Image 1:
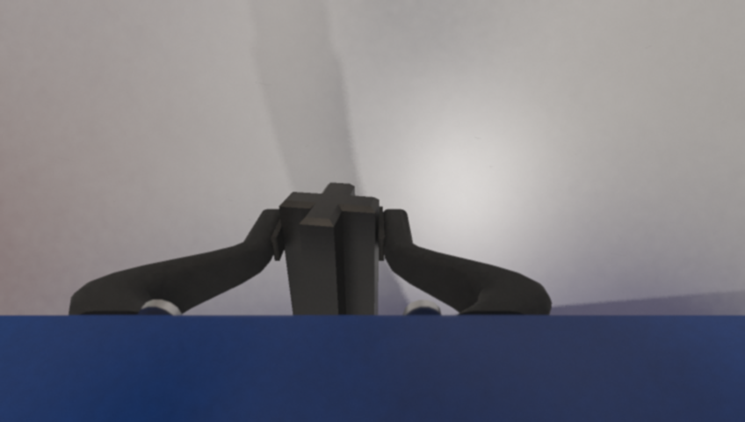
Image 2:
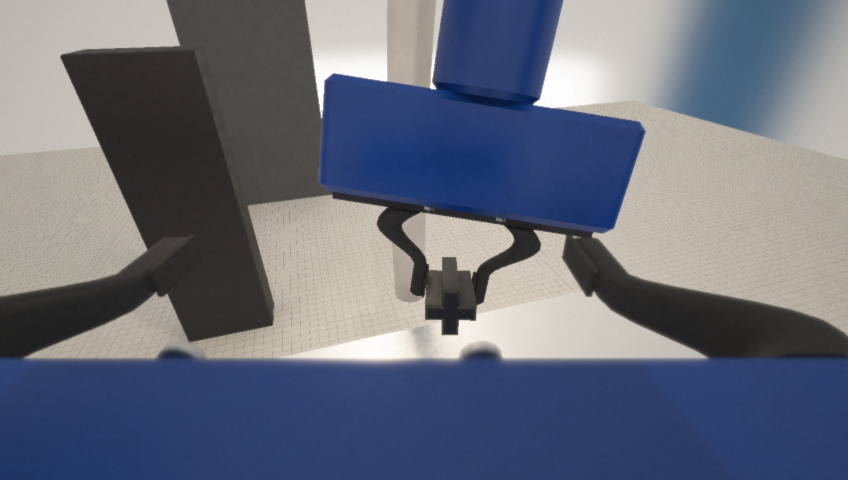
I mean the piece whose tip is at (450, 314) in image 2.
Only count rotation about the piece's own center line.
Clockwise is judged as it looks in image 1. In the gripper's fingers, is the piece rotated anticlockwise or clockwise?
clockwise
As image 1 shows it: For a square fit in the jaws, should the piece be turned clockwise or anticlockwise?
anticlockwise
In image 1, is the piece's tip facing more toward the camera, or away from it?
away
